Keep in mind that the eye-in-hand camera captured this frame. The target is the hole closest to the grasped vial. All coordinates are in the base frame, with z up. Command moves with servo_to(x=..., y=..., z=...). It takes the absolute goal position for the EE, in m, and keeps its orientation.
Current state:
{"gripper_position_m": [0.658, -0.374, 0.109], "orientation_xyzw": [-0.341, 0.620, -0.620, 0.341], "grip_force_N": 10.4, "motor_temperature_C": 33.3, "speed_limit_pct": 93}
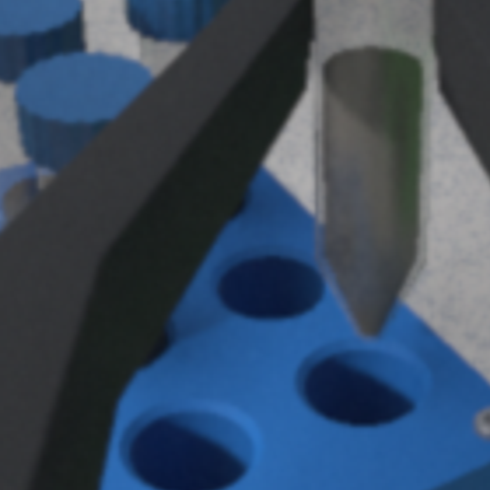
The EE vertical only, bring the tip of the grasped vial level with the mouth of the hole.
servo_to(x=0.658, y=-0.374, z=0.104)
